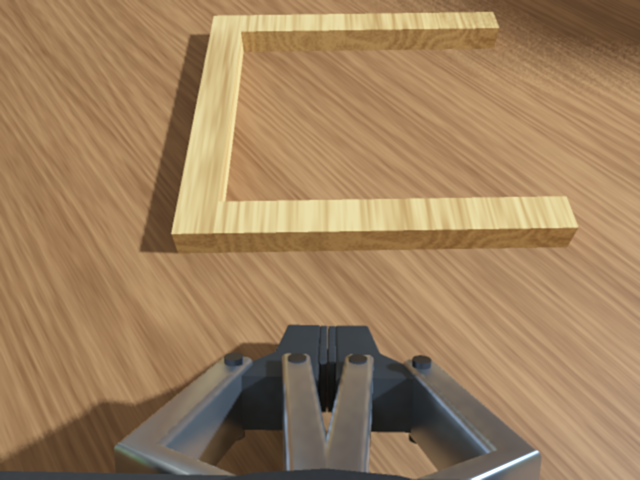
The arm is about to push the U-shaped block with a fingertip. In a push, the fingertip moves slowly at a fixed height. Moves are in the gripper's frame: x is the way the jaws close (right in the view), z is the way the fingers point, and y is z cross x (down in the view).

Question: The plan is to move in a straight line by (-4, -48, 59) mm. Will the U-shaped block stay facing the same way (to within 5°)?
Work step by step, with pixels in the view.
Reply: The push goes from (327, 347) to (320, 164).
In the view, it goes mostly up.
The center of mass is at (320, 113).
The push's line passes through the center of mass.
Pushing up, through the center of mass, slides it with almost no turn.
Answer: Yes.
